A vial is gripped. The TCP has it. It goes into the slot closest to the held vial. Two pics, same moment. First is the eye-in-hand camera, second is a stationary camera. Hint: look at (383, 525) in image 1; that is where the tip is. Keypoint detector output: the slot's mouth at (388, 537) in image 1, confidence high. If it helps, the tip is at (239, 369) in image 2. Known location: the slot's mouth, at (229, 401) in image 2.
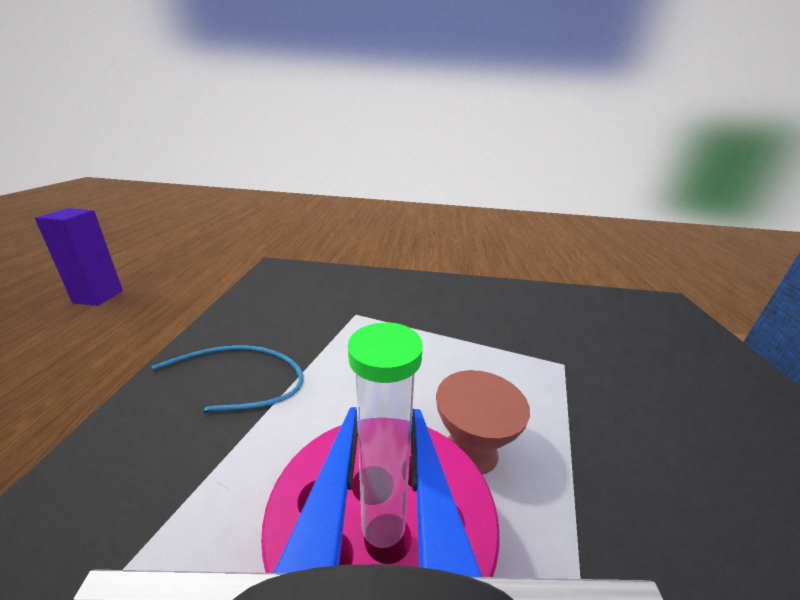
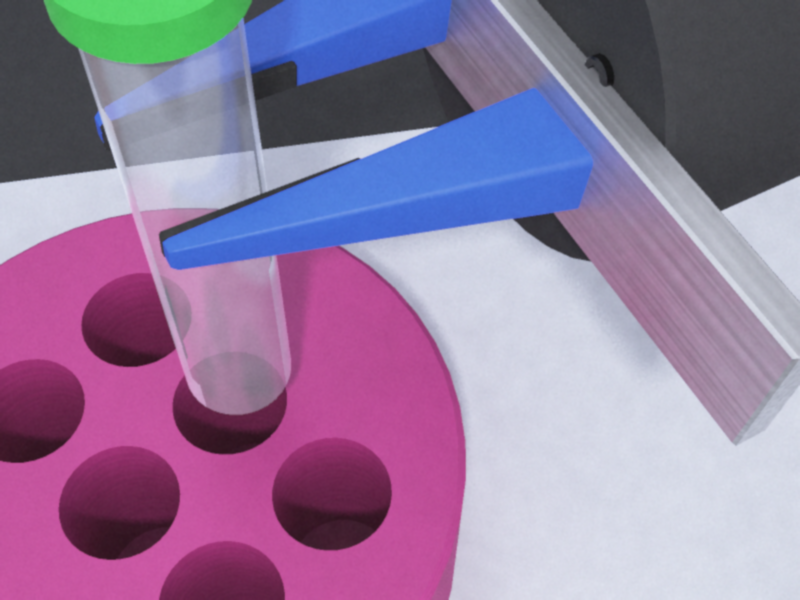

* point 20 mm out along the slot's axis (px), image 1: (389, 511)
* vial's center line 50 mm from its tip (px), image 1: (384, 447)
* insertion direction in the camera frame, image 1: [-0.05, 0.87, 0.49]
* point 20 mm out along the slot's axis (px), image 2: (215, 350)
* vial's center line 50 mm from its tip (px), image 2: (201, 206)
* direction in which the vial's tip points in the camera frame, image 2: [-0.02, 0.51, 0.86]
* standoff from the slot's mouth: 0.0146 m
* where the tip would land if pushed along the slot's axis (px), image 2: (248, 405)
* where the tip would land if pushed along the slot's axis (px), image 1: (382, 543)
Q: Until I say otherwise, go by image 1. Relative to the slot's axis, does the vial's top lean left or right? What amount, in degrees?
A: left, 2 degrees
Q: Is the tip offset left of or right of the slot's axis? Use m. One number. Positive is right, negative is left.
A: -0.0023
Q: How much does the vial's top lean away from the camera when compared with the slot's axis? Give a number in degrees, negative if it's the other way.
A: -1
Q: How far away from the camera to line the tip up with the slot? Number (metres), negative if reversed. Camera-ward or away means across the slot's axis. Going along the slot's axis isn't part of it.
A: 0.0028
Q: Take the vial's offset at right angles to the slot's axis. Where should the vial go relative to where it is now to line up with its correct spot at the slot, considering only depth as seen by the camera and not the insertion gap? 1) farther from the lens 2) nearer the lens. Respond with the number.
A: 1
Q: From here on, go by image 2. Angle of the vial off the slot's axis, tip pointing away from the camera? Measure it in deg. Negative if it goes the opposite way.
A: 1
